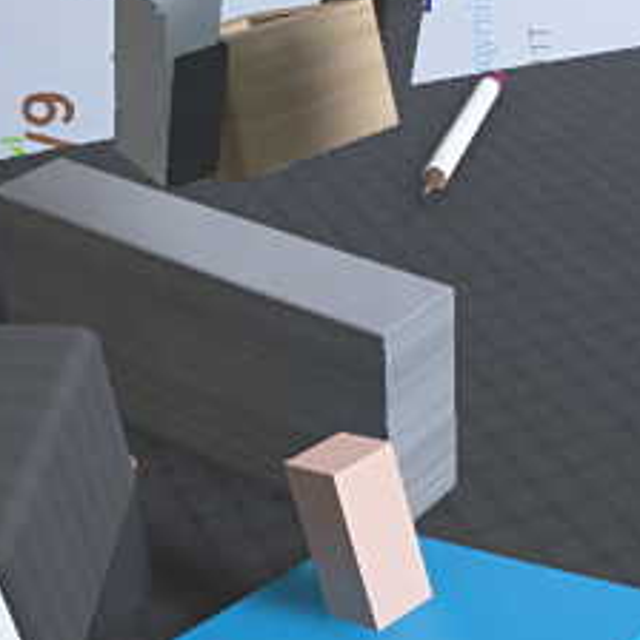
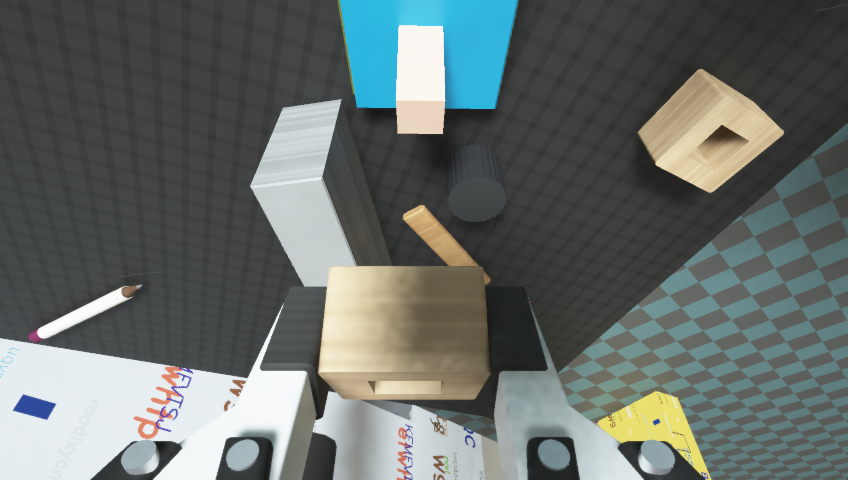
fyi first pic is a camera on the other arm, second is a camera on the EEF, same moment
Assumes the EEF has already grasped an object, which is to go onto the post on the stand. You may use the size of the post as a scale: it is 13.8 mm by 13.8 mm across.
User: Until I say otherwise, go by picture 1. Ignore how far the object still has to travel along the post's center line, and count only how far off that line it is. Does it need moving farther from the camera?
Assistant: No.
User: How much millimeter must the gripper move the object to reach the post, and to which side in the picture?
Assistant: 2 mm to the left
